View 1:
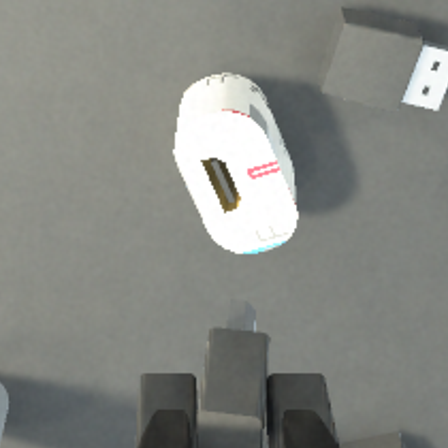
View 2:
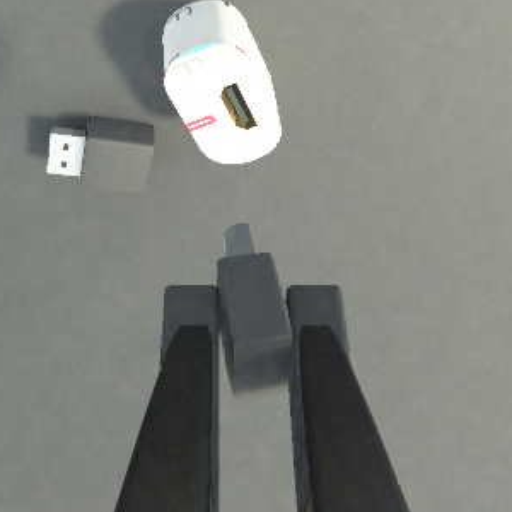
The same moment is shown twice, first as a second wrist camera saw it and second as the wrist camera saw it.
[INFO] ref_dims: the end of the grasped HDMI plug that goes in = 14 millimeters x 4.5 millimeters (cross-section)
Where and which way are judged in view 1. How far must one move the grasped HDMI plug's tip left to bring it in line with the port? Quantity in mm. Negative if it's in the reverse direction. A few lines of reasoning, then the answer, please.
Tip at (242, 330), port at (223, 184)
Gap along the axis ≈ 43.4 mm
Pushed straight in, it lands at (243, 191)
Its miss has a component of 20.9 px right
Scale that way ≈ 4.61 px/mm
Offset = 20.9 / 4.61 = 4.5 mm
So: +4.5
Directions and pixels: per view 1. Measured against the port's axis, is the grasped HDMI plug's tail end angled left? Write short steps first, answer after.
Tip at (242, 330)
20 mm back along its center line: (231, 421)
If it were straight, that would be at (241, 420)
The difference has a component of 10.1 px left
At about 6.46 px/mm, that's 10.1 / 6.46 = 1.6 mm
Its tail end leans asin(1.6 / 20) = 5° that way, so its tip points right
So: Yes
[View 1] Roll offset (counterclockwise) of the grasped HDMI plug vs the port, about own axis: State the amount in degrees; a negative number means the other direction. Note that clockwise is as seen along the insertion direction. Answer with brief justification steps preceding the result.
Across its tip, its midline runs from (229, 328) to (255, 331)
Matched to the port, that would run from (230, 332) to (254, 327)
So it's rolled about 22° clockwise
So: -22
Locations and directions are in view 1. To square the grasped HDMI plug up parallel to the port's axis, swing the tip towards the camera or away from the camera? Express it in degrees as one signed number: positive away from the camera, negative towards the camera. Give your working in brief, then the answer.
If it were straight, the grasped HDMI plug would be seen about 42° from end-on
It's seen about 43° from end-on
Its tail end leans 43 - 42 = 1° away from the camera, so its tip points towards the camera
So: +1
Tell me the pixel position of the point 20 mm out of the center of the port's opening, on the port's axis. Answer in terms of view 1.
(220, 240)
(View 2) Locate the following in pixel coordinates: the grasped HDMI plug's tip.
(234, 248)
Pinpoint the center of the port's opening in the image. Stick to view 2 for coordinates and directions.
(237, 108)
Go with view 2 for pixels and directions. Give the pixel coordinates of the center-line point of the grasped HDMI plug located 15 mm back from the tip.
(249, 312)
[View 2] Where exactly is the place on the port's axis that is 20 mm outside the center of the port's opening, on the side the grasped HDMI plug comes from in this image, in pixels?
(246, 167)
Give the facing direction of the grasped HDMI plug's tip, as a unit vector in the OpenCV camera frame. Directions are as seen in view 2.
[-0.15, -0.67, 0.73]
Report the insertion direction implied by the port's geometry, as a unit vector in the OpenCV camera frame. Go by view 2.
[-0.08, -0.69, 0.72]
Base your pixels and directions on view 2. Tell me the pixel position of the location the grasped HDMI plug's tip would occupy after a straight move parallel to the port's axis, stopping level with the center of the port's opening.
(218, 103)
